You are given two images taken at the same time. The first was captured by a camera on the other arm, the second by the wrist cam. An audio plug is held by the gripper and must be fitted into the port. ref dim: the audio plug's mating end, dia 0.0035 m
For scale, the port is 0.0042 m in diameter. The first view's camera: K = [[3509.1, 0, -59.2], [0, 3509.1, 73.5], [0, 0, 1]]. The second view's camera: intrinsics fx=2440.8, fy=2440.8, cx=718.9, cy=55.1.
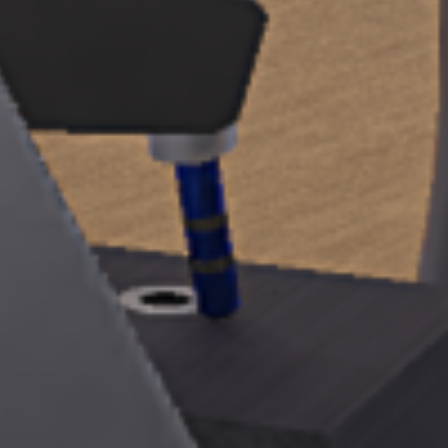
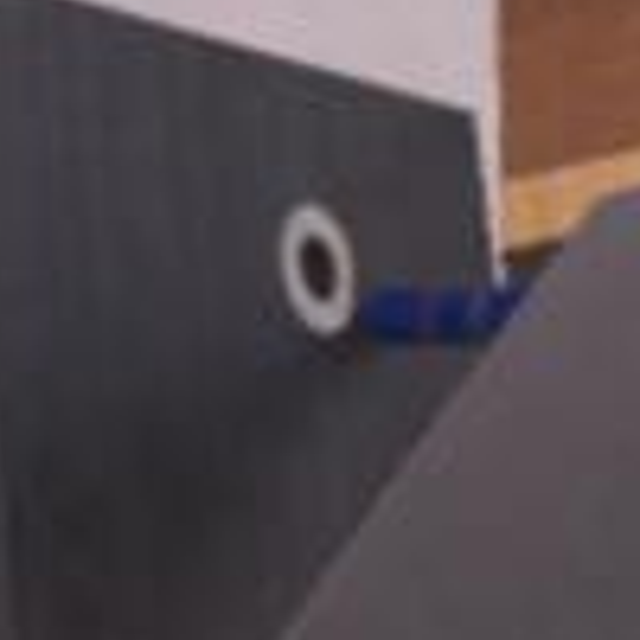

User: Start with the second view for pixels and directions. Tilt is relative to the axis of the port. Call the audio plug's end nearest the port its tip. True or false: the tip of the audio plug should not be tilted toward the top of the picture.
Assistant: True
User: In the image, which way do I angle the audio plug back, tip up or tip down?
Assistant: Tip down
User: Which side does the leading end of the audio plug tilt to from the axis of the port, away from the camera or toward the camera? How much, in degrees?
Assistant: Away, 7 degrees
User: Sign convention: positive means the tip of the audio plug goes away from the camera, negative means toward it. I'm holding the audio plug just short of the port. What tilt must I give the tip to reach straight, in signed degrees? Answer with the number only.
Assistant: -7
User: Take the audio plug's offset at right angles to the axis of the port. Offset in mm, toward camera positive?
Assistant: -5.0 mm
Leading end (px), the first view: [219, 312]
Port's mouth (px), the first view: [165, 299]
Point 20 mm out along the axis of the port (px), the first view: [166, 52]
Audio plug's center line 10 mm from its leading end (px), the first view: [201, 194]
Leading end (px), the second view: [378, 318]
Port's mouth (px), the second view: [317, 268]
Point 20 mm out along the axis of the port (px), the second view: [621, 198]
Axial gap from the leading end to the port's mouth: 0.4 mm
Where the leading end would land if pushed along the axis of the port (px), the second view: [372, 319]
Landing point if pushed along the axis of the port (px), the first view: [219, 317]
